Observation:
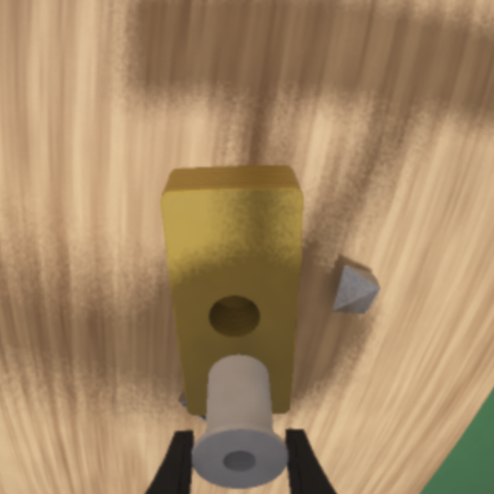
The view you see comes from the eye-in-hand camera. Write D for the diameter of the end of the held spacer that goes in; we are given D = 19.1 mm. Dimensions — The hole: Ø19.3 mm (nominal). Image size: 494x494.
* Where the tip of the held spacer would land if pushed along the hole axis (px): (237, 315)
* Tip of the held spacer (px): (238, 378)
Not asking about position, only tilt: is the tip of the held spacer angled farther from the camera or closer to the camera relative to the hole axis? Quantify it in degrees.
2 deg farther
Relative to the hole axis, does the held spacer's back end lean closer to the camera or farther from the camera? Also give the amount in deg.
2 deg closer
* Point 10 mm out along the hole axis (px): (234, 333)
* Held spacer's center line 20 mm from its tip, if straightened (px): (239, 426)
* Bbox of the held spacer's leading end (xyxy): [208, 355, 268, 399]
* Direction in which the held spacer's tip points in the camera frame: [0.02, -0.63, 0.78]
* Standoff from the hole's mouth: 34.0 mm
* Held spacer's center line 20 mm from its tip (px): (239, 424)
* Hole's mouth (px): (234, 317)
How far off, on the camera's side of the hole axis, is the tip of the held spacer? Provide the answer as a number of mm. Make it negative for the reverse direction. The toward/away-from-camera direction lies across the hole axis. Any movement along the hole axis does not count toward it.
0.6
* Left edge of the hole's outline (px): (208, 317)
